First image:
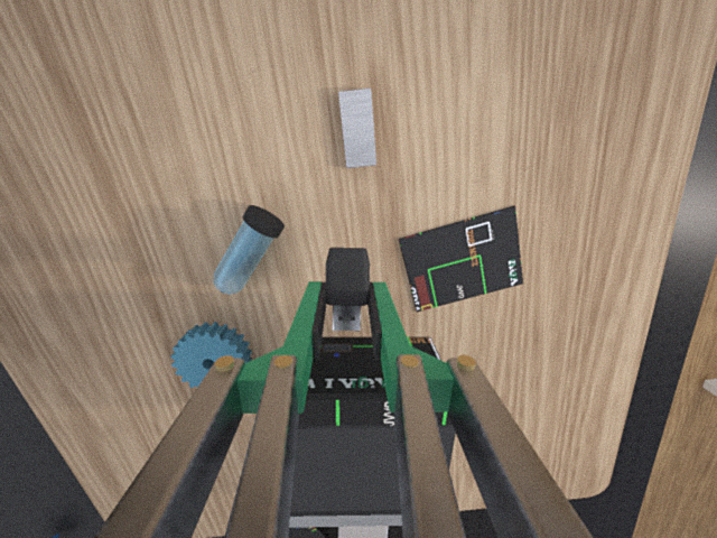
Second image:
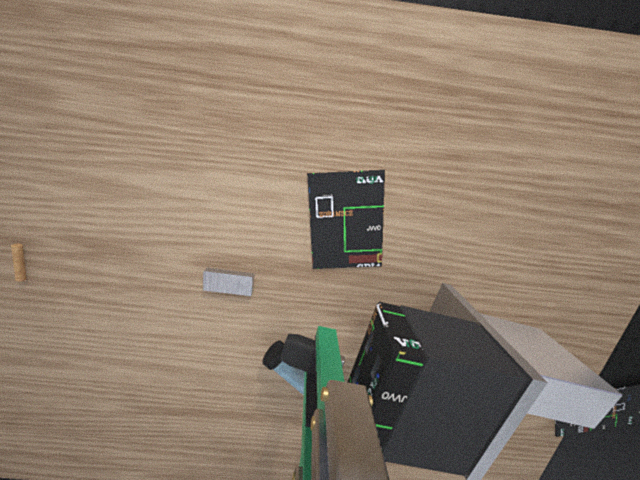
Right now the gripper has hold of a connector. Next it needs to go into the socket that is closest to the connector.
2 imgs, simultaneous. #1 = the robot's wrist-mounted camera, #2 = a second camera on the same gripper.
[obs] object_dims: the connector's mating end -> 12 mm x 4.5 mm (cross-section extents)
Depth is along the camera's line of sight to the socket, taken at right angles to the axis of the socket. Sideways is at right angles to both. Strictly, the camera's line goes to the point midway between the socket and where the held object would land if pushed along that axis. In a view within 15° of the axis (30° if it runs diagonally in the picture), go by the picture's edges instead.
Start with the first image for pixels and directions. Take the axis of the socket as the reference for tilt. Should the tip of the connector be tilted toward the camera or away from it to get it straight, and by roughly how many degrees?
Away from the camera, 10°
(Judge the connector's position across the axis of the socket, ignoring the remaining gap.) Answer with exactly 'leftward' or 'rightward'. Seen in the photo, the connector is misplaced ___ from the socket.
rightward
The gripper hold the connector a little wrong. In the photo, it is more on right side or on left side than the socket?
Right side
